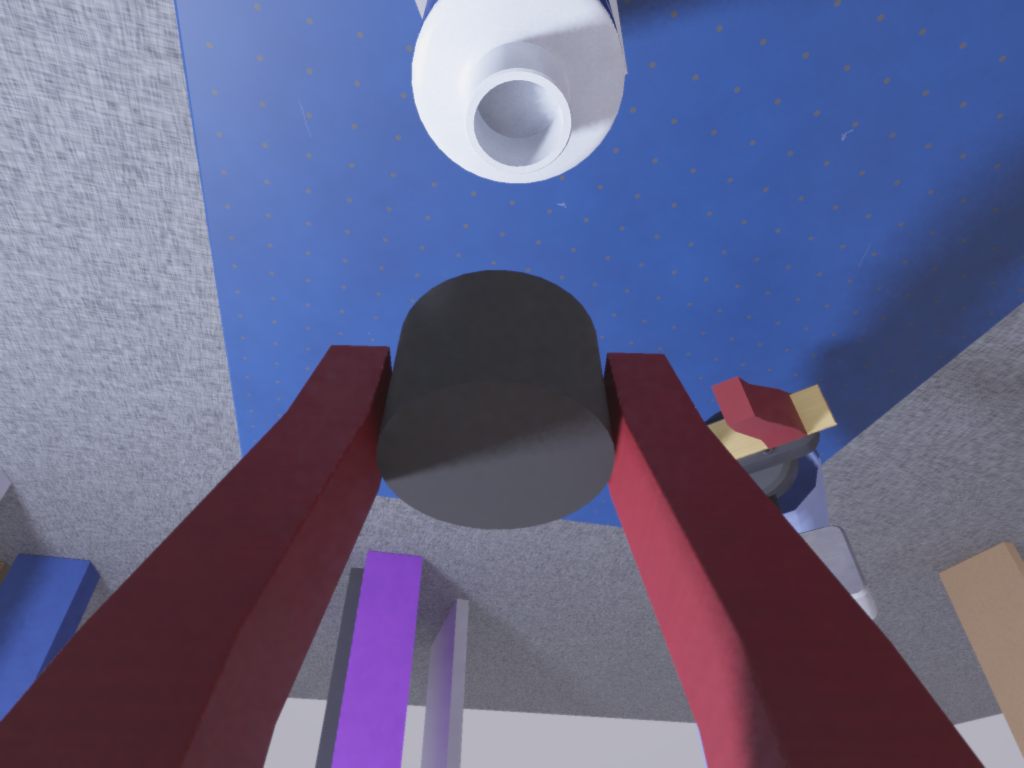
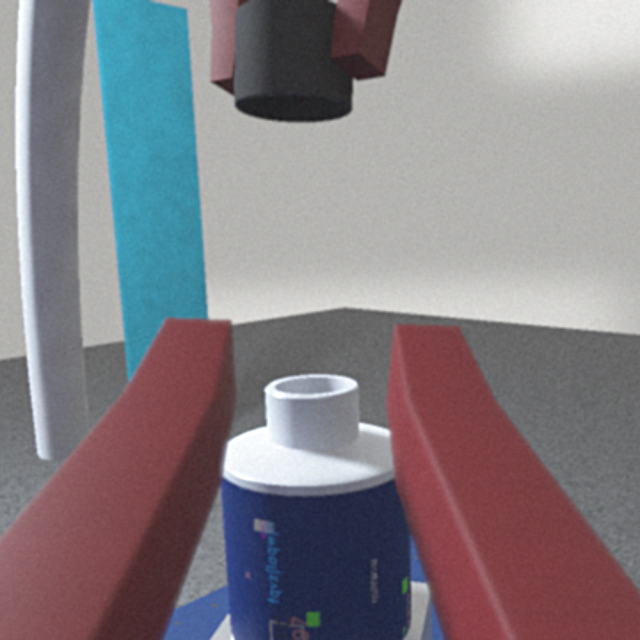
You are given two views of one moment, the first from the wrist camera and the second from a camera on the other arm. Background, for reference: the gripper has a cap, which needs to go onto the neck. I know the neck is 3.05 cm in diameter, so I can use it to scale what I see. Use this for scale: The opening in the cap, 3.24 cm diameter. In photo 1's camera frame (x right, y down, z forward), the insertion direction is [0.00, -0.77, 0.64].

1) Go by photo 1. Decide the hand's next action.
Tilt the cap's back end 6° away from the camera, pivoting on its leading end. Shift the cap 3.9 mm right and 1.5 mm away from the camera. Then slide it straight on.

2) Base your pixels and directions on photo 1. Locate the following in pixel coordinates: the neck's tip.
(518, 125)

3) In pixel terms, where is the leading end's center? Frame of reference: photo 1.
(498, 351)

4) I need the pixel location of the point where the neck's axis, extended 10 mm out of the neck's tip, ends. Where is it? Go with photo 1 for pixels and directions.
(518, 144)

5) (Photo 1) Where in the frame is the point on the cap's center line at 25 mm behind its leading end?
(496, 458)

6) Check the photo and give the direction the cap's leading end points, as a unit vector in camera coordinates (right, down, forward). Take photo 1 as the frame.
[0.00, -0.70, 0.71]

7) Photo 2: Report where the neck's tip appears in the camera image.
(312, 385)

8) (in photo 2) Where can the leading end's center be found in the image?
(293, 109)

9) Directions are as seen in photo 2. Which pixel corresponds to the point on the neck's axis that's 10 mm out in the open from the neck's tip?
(310, 355)

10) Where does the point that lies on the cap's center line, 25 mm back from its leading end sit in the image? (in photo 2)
(295, 24)

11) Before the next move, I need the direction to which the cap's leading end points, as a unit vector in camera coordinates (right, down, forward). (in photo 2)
[-0.02, 0.99, 0.12]

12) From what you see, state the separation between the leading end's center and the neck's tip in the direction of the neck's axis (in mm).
87.0 mm

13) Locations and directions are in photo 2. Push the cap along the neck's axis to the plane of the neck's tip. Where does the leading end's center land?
(304, 383)

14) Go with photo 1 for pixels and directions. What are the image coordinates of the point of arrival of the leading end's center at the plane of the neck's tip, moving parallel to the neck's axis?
(504, 120)
